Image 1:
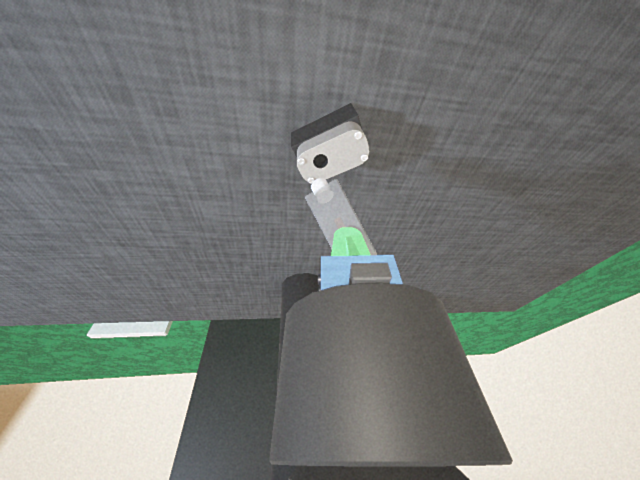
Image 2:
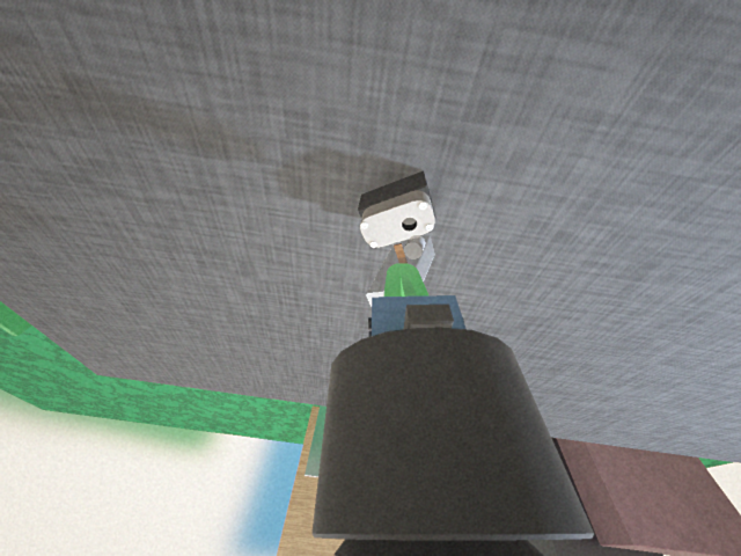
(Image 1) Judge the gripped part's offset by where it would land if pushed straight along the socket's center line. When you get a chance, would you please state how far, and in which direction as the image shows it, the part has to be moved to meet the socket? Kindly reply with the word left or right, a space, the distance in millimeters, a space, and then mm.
right 4 mm
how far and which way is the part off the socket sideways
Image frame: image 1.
4 mm left
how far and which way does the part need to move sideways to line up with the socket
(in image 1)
4 mm right
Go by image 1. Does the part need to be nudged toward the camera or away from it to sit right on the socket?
Toward it
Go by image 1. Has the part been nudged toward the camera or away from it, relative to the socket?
Away from it
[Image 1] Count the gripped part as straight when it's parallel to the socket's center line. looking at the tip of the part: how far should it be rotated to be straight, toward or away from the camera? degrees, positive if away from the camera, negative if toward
+11°
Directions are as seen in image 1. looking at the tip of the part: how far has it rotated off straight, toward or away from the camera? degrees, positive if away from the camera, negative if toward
-11°
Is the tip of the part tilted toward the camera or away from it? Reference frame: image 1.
toward
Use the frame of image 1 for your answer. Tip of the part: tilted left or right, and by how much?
Left by 14°
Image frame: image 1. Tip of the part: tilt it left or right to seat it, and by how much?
Right by 14°
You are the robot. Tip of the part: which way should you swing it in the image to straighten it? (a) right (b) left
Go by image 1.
a
